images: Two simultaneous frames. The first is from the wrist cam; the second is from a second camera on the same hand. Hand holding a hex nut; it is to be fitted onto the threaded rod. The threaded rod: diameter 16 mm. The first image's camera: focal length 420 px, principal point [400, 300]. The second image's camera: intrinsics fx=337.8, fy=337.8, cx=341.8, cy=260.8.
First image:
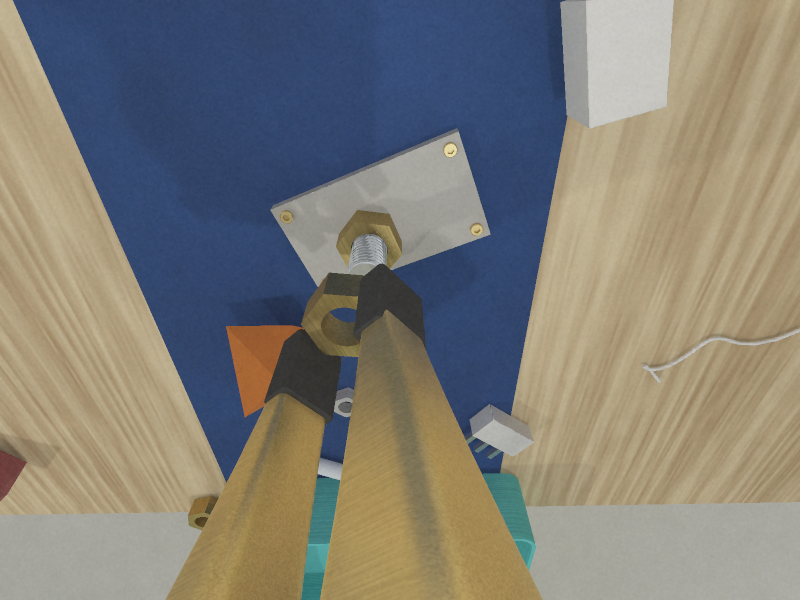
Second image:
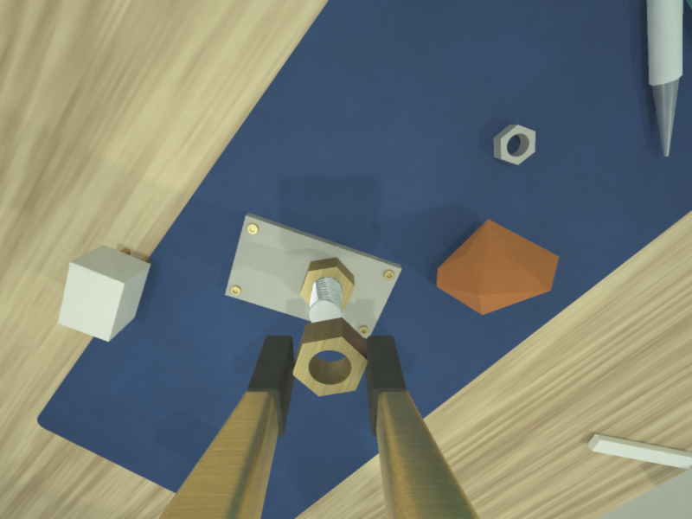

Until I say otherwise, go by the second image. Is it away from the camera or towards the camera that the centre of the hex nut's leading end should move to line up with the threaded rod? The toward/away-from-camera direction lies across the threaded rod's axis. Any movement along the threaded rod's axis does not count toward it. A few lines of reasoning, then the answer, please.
The second image: leading end at [331, 345], threaded rod at [324, 315]
The first image: leading end at [349, 304], threaded rod at [366, 279]
Let g be the gap along the axis, d the offset away from the second image's camera, and s the offset to the right in the second image
s ≈ 3.6 mm
In the second image it looks 12.3 mm out along the axis: 0.53 g + 0.85 d - 0.02 s = 12.3
In the first image it looks 9.6 mm out along the axis: 0.53 g - 0.59 d + 0.61 s = 9.6
Solving: g = 17.8 mm, d = 3.4 mm
Answer: Towards
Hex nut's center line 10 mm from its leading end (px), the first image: [346, 321]
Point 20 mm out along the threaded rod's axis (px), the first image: [362, 308]
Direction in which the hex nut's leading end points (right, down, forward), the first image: [-0.01, -0.56, 0.83]
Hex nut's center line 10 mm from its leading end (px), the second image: [330, 361]
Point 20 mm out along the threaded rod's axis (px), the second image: [322, 341]
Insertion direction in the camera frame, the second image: [0.00, -0.38, 0.92]
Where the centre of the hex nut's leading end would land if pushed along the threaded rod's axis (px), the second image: [332, 322]
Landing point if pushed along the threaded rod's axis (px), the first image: [353, 278]

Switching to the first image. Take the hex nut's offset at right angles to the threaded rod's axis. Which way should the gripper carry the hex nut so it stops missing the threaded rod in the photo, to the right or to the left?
It should carry it to the right.

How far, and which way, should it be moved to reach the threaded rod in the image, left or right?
5.0 mm right
